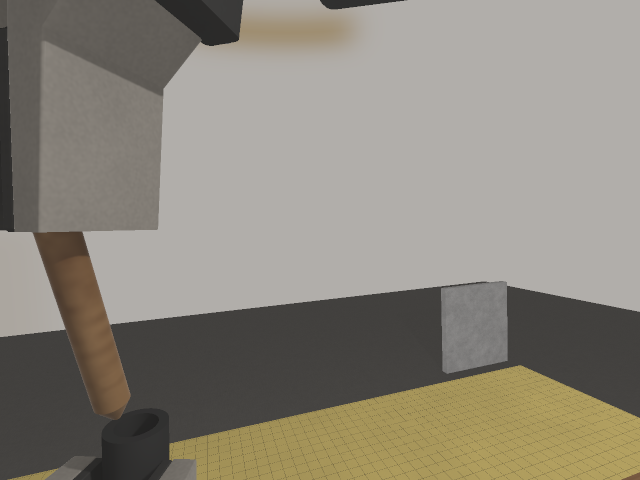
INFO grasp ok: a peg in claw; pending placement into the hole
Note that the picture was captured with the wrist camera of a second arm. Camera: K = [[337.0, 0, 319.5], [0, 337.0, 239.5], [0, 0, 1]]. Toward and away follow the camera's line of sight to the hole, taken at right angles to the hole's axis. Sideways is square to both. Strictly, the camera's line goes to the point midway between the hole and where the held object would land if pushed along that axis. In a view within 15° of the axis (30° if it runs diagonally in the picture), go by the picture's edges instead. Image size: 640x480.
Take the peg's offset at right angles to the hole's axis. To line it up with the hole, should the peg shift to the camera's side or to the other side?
the other side
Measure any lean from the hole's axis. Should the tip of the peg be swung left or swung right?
It should be swung left.
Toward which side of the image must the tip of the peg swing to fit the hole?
Left
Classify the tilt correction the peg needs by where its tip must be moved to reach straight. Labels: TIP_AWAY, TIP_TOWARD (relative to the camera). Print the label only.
TIP_TOWARD
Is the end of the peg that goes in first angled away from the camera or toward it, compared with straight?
away
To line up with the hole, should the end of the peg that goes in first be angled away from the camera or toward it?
toward
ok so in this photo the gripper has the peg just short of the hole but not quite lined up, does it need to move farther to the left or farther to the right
farther to the right
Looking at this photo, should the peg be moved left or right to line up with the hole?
It should be moved right.
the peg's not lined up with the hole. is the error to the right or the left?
to the left
